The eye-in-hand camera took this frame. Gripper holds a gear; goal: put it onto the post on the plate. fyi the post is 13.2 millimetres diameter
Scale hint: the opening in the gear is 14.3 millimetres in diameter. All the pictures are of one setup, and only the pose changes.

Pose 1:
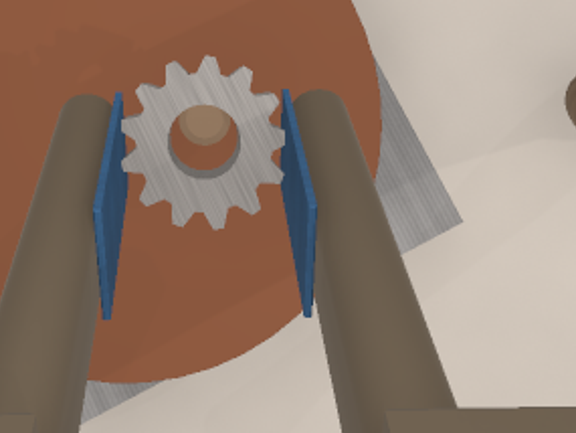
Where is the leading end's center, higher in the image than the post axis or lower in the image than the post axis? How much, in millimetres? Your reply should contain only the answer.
1.7 mm lower

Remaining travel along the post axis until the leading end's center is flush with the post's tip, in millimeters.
Unclear from nearly end-on: about 25 to 44 mm. A side view would settle it.

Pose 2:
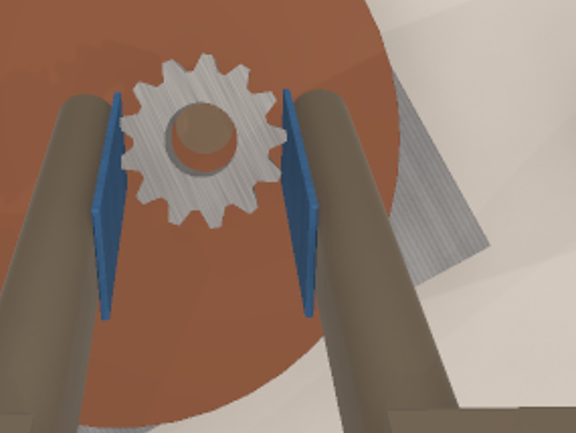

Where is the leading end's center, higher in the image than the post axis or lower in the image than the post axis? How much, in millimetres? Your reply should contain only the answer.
2.5 mm lower

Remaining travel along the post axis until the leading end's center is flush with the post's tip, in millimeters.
Unclear from nearly end-on: about 5 to 23 mm. A side view would settle it.

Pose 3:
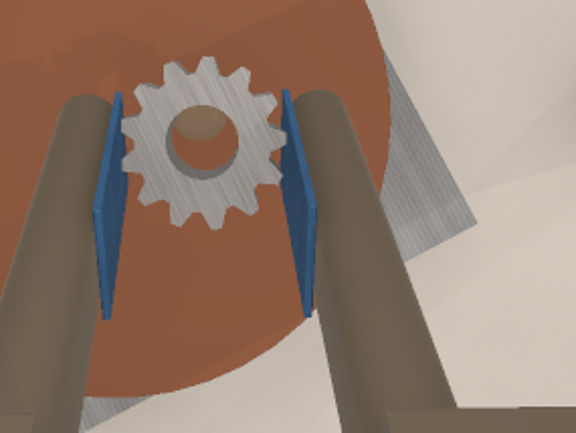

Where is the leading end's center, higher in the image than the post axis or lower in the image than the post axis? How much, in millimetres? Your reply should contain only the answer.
4.3 mm lower

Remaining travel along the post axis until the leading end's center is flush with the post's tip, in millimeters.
Unclear from nearly end-on: about 9 to 26 mm. A side view would settle it.

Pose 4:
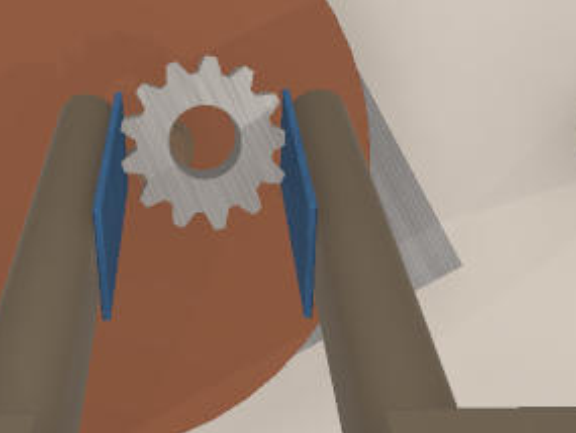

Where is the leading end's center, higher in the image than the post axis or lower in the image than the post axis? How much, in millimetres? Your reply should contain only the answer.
5.4 mm higher

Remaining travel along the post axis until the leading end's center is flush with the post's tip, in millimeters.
Unclear from nearly end-on: about 0 to 17 mm. A side view would settle it.

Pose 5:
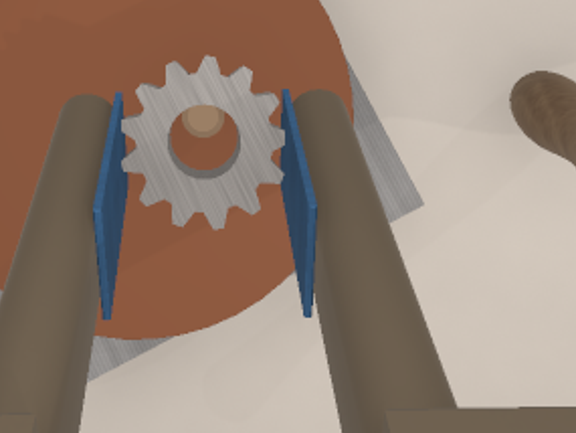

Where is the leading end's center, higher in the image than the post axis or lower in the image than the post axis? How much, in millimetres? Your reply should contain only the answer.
0.0 mm

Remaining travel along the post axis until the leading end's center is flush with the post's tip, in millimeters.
Unclear from nearly end-on: about 63 to 86 mm. A side view would settle it.

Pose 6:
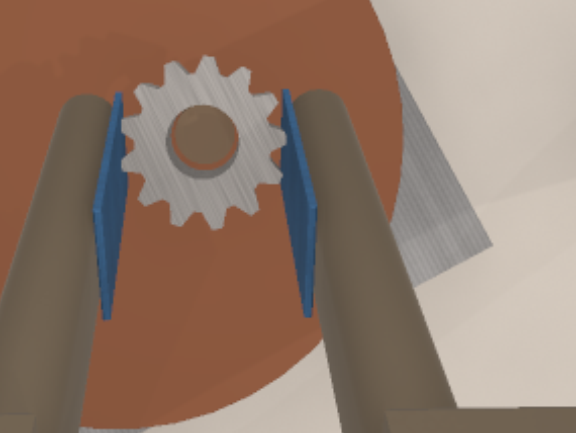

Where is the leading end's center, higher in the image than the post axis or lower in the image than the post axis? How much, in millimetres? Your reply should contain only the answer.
0.1 mm higher

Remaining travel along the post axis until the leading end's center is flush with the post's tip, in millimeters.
Unclear from nearly end-on: about 1 to 19 mm. A side view would settle it.
